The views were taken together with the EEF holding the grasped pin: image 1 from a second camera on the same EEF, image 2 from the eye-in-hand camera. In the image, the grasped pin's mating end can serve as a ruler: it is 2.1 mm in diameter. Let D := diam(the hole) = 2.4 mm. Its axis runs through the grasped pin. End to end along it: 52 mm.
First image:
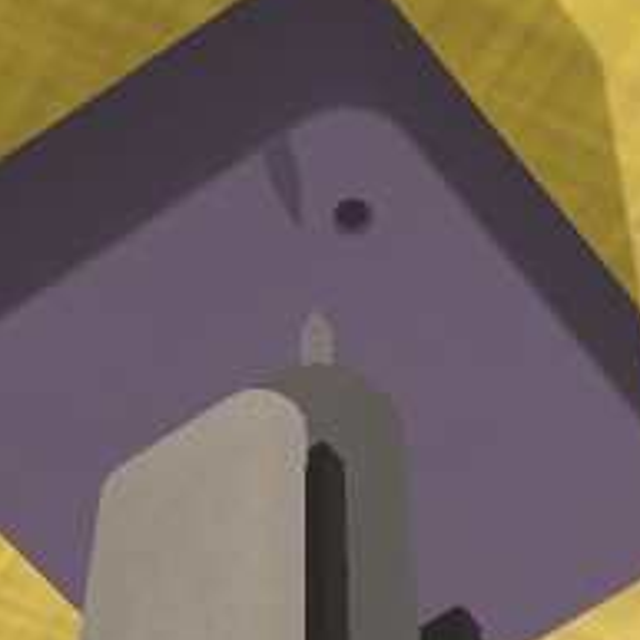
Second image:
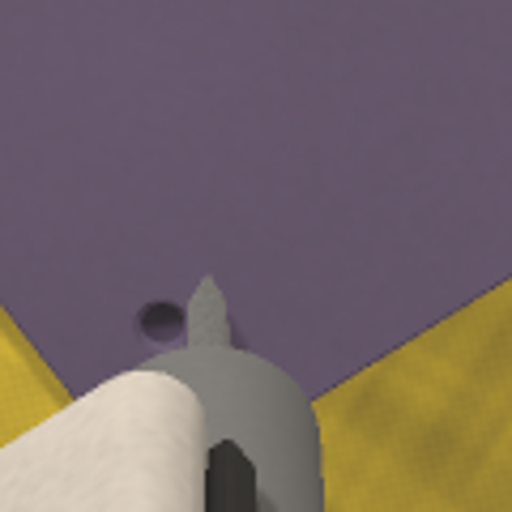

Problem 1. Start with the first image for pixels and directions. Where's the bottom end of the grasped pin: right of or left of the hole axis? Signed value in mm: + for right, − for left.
-3.3
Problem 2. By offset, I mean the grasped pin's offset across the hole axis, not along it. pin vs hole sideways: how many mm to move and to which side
3.3 mm, right
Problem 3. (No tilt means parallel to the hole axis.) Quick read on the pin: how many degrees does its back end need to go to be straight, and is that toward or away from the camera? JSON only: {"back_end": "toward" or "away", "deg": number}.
{"back_end": "away", "deg": 5}
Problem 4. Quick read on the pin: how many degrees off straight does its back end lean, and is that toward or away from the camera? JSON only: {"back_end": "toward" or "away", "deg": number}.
{"back_end": "toward", "deg": 5}
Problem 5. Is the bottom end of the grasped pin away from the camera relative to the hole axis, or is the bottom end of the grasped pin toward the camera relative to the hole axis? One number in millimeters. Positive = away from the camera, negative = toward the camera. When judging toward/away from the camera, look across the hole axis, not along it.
4.6
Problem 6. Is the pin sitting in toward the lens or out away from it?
out
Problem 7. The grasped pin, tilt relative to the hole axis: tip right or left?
Right
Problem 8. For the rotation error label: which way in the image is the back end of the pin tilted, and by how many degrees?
Left, 3°
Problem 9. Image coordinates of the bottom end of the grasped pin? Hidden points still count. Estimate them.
x=316, y=311
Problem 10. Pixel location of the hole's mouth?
x=352, y=216
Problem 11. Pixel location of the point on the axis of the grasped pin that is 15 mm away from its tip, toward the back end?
x=316, y=434
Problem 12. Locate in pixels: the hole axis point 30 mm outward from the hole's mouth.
x=392, y=502
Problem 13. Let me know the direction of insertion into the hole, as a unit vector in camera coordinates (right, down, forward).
[-0.06, -0.38, 0.92]
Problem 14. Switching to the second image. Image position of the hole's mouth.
x=162, y=326
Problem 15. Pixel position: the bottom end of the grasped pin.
x=207, y=277
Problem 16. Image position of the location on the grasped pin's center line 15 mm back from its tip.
x=207, y=438
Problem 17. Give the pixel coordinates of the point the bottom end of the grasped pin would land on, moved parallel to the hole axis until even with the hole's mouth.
x=212, y=244
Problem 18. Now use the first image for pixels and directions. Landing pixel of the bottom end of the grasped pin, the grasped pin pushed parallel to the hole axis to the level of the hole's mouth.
x=312, y=278
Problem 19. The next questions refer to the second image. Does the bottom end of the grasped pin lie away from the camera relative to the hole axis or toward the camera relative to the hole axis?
Toward
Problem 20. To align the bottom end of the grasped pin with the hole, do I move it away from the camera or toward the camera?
Away
